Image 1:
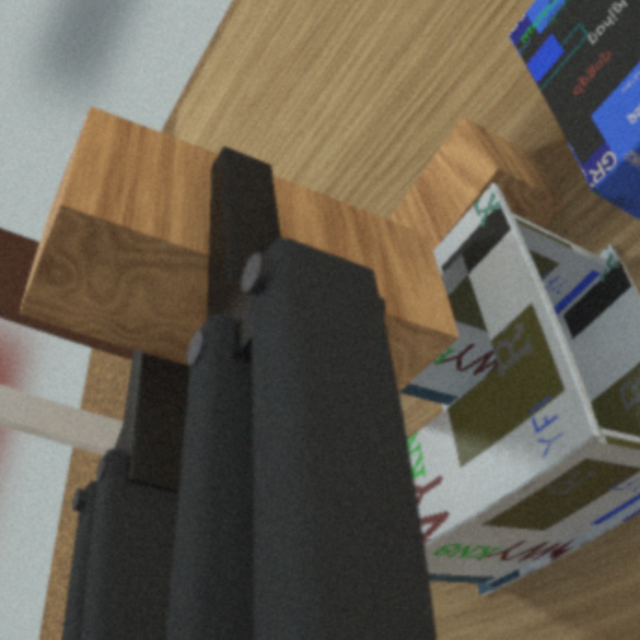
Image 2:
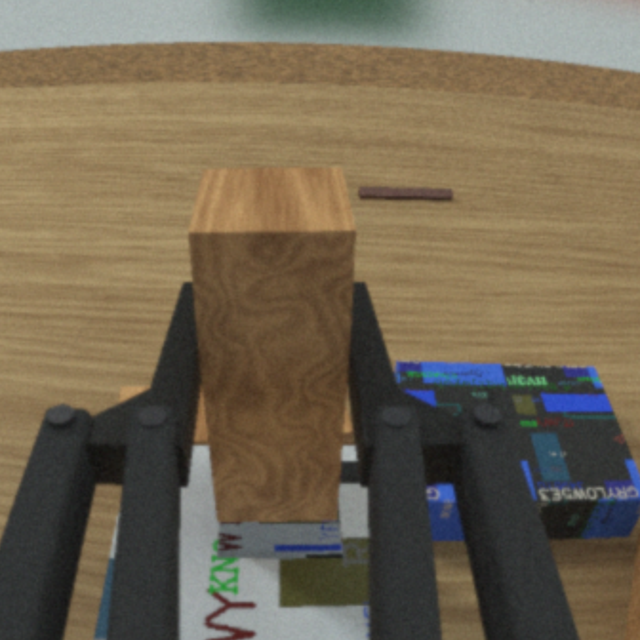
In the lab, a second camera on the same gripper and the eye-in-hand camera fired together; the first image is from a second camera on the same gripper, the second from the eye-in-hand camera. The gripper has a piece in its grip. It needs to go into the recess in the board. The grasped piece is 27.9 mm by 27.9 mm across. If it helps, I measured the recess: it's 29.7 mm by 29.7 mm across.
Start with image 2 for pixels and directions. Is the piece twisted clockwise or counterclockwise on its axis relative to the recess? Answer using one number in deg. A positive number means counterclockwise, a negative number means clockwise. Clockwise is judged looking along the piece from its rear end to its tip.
0
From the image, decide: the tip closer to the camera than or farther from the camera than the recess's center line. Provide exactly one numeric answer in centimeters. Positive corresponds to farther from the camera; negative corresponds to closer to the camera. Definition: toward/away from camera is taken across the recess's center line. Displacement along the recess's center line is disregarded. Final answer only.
0.51
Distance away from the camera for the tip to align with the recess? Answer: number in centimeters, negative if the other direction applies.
-0.51
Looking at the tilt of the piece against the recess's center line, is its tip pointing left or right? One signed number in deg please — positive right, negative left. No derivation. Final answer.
1
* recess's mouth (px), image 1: (433, 349)
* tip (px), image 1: (403, 324)
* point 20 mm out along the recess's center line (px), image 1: (357, 324)
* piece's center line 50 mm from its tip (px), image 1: (183, 252)
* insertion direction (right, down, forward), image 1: [0.91, 0.34, 0.24]
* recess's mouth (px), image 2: (279, 510)
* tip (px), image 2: (276, 477)
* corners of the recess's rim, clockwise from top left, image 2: (223, 467), (335, 467), (343, 557), (216, 558)
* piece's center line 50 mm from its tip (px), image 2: (274, 309)
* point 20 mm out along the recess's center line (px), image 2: (280, 455)
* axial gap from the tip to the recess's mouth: 0.67 cm
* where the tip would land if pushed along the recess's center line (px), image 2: (276, 495)
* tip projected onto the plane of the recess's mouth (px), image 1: (426, 332)
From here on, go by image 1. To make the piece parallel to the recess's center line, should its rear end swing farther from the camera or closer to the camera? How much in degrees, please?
0°
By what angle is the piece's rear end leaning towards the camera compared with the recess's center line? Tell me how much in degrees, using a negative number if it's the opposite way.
0
